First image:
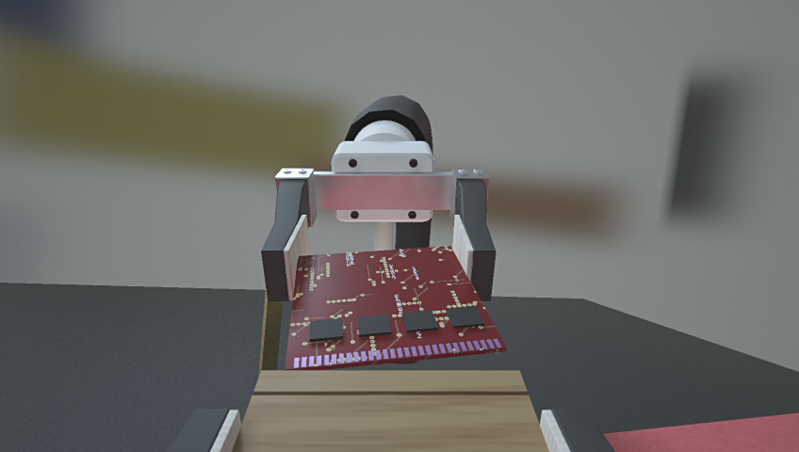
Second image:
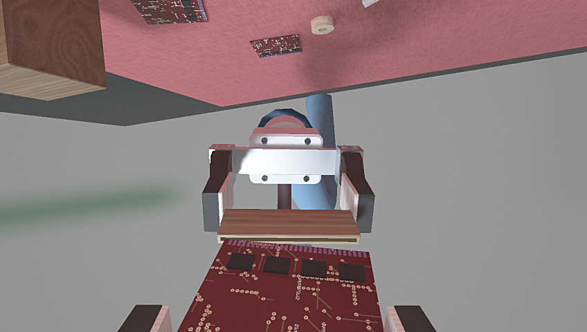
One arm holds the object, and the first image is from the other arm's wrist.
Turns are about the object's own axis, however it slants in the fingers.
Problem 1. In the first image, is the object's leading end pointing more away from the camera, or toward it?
Toward
